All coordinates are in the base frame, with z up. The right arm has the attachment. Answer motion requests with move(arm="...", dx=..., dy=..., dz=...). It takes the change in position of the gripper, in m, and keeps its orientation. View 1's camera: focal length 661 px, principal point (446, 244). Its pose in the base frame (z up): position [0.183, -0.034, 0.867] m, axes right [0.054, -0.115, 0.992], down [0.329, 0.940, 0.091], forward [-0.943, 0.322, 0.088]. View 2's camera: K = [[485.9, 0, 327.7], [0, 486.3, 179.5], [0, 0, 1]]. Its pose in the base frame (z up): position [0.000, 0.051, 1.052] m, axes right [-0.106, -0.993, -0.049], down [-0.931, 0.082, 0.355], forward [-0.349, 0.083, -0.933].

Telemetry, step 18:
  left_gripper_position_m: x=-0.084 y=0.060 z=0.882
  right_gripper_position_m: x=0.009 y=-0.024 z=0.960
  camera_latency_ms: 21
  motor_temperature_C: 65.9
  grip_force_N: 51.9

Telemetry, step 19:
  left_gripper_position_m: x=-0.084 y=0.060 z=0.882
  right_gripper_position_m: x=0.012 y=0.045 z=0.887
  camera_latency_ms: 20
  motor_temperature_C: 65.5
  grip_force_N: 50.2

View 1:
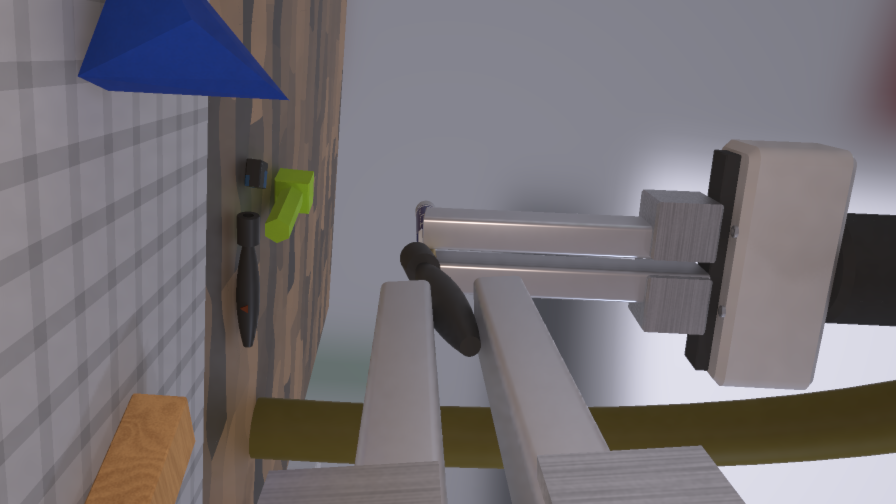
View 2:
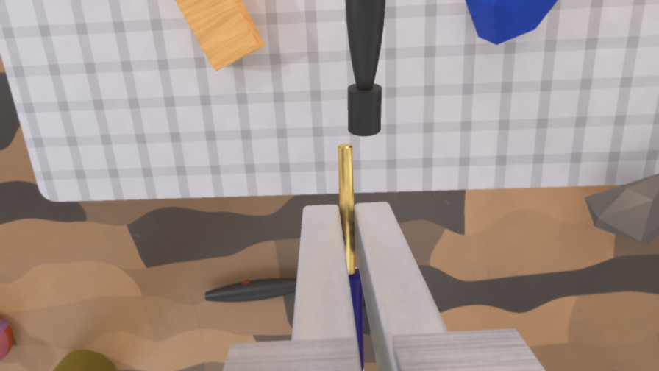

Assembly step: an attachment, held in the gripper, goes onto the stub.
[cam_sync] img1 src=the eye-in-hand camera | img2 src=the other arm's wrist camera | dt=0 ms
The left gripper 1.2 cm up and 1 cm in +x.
move(arm="left", dx=0.010, dy=0.000, dz=0.012)
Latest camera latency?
20 ms
